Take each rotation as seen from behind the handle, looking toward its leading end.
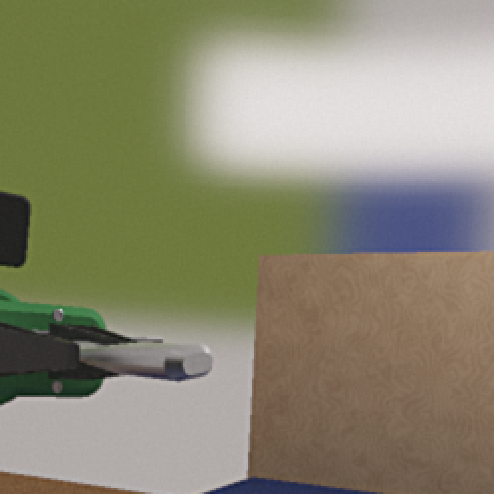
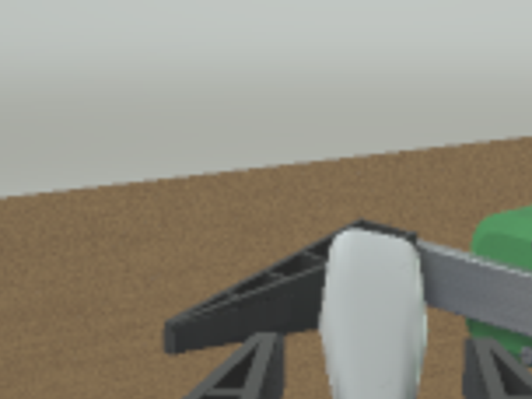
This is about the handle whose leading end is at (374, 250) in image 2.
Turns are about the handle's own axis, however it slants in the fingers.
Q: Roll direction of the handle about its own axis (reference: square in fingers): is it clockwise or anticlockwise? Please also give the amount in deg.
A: 11 degrees clockwise
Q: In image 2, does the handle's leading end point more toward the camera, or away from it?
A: Away
